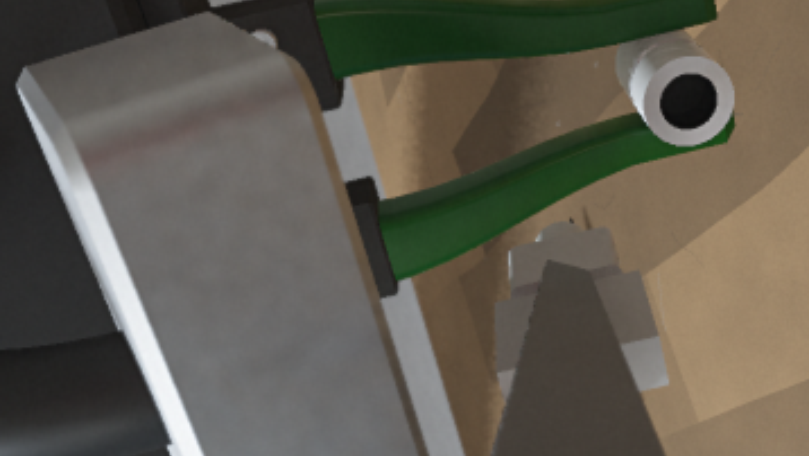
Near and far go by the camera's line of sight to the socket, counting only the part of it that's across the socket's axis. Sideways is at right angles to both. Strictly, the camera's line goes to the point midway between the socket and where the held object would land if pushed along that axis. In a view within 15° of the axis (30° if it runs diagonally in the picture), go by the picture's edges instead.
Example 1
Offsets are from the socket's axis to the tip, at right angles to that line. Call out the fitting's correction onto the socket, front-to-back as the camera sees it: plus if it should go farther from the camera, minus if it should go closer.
-9.3 mm
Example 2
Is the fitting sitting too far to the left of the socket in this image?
Yes
